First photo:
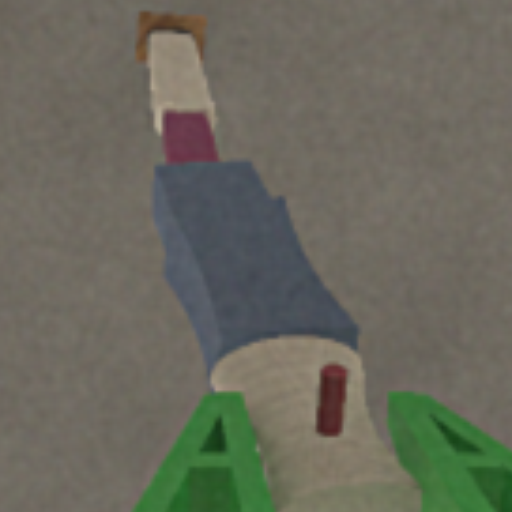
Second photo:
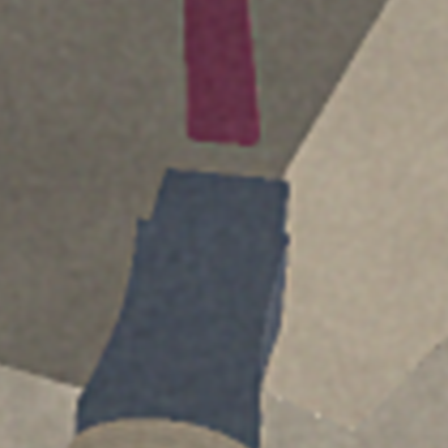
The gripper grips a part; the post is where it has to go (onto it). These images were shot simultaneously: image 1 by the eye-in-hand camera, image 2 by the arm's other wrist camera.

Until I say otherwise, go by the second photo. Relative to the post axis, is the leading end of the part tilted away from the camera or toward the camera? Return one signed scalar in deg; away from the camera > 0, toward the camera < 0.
10

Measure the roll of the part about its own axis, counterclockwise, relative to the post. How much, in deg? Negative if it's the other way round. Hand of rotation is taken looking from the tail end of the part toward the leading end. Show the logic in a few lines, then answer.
Across its leading end, its midline runs from (163, 202) to (287, 215)
Matched to the post, that would run from (163, 198) to (287, 219)
So it's rolled about 4° counterclockwise
Final answer: 4

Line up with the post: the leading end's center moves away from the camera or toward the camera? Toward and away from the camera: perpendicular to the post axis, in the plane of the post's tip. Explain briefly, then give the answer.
The second photo: leading end at (225, 209), post at (223, 131)
The first photo: leading end at (201, 190), post at (197, 192)
Let g be the gap along the axis, d the offset away from the second photo's camera, and s the offset to the right in the second photo
s ≈ -0.4 mm
In the second photo it looks 10.1 mm out along the axis: 0.53 g + 0.85 d = 10.1
In the first photo it looks -0.3 mm out along the axis: 0.26 g - 0.96 d - 0.08 s = -0.3
Solving: g = 12.9 mm, d = 3.8 mm
Final answer: Toward

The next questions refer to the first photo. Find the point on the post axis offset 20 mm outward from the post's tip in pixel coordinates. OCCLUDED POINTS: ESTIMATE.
(203, 224)

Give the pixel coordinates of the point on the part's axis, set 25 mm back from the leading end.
(231, 255)

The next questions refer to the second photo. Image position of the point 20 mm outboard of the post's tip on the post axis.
(228, 215)

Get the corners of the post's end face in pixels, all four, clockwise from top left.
(188, 115), (262, 122), (258, 147), (185, 140)

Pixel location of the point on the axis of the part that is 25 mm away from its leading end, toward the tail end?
(204, 298)

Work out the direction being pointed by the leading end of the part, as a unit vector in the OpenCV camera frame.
[0.13, -0.47, 0.87]

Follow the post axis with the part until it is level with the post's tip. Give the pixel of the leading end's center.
(222, 155)

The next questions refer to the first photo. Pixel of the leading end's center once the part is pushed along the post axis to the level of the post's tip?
(198, 171)
